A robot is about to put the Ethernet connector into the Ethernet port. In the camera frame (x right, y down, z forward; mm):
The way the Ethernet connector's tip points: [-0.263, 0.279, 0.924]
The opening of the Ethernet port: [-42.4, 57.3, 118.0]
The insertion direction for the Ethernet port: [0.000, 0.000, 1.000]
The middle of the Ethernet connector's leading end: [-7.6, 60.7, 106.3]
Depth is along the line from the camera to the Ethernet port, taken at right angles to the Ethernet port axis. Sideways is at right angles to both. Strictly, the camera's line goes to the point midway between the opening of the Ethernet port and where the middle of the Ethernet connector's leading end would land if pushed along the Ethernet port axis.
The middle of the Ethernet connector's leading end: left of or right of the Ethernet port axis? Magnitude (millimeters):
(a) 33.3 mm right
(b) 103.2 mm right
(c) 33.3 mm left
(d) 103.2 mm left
a
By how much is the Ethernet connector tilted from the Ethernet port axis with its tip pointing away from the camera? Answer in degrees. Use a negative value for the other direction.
+21
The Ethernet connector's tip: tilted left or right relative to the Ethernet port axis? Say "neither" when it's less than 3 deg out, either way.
Left
